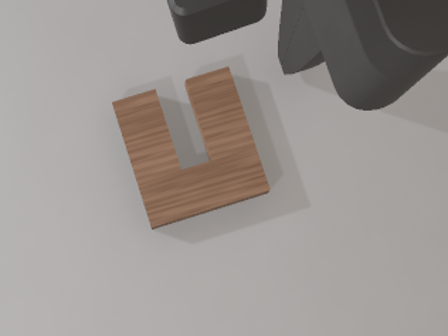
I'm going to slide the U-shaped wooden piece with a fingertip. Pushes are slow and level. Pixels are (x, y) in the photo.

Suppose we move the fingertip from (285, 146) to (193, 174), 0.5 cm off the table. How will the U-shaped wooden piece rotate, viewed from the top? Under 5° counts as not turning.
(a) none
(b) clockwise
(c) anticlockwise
b
